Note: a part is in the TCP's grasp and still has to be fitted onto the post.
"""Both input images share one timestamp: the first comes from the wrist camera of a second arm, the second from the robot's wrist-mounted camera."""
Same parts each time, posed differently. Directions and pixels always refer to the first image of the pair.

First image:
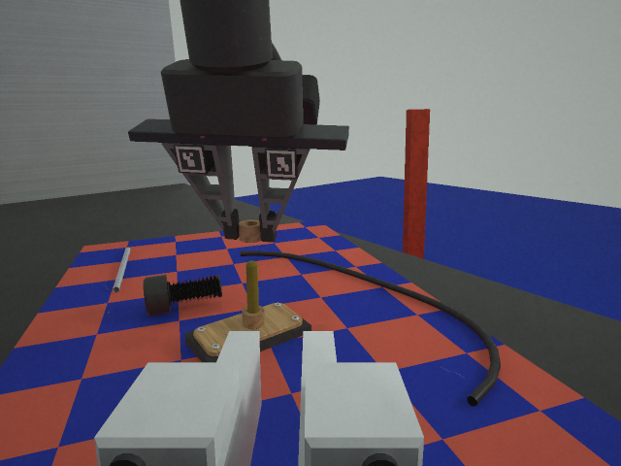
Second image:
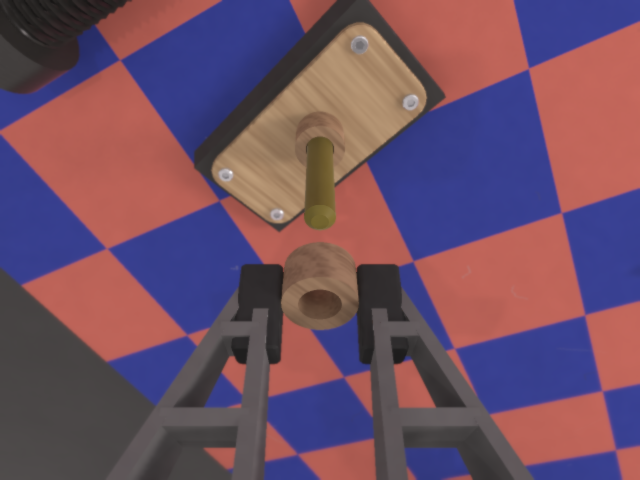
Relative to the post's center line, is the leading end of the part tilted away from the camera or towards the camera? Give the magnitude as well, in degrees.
0 degrees
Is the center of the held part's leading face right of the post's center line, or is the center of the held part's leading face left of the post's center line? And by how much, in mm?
0.0 mm
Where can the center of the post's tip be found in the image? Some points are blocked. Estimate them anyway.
(251, 262)
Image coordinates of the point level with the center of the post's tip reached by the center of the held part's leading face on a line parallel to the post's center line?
(251, 262)

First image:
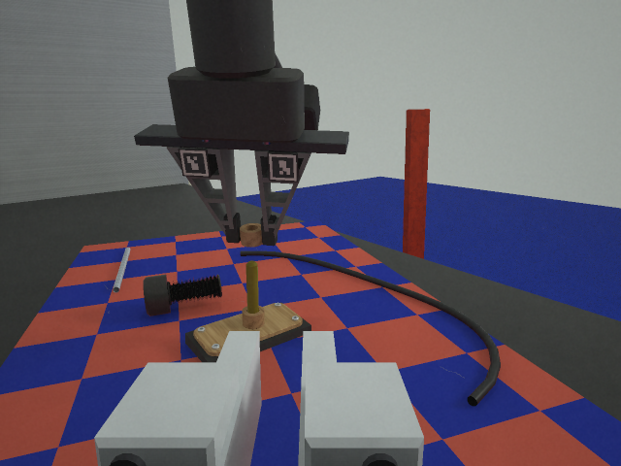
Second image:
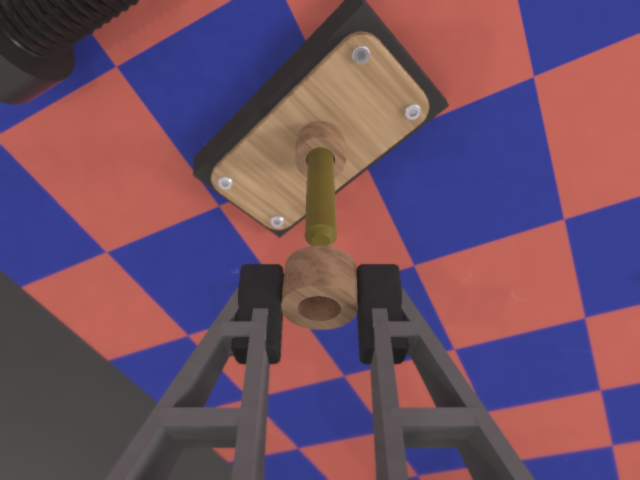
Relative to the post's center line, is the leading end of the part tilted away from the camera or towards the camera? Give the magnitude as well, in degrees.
5 degrees away
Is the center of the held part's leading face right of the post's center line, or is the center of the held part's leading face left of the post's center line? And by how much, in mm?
1.0 mm right
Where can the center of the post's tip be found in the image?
(251, 262)
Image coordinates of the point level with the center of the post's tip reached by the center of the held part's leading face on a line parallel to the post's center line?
(253, 259)

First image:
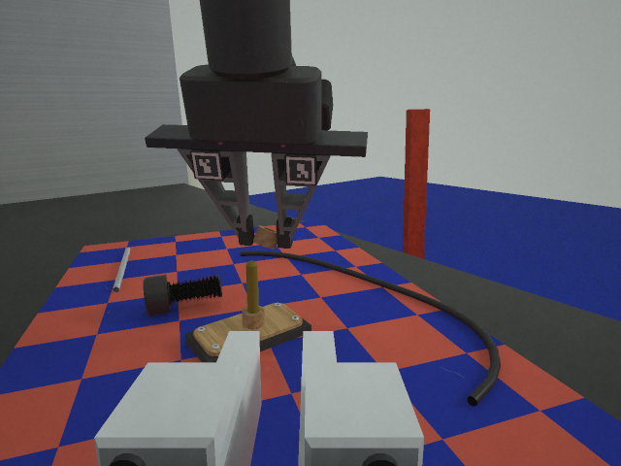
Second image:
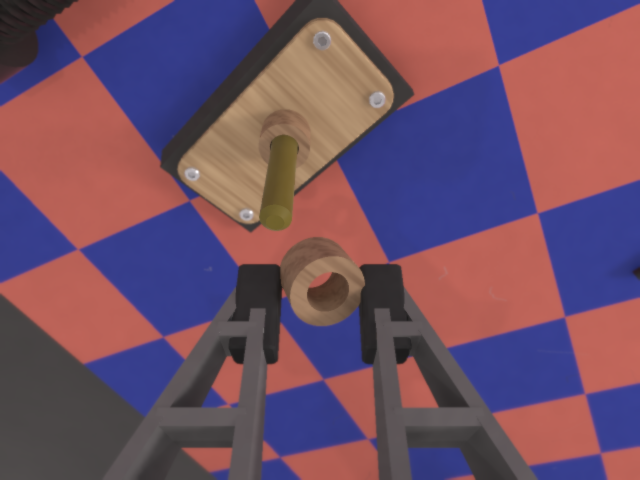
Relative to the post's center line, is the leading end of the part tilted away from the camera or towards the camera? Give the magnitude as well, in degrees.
12 degrees towards
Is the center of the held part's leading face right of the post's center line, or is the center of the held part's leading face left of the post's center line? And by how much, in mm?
8.2 mm right
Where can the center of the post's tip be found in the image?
(251, 262)
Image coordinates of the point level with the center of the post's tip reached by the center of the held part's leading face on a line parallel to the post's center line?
(264, 264)
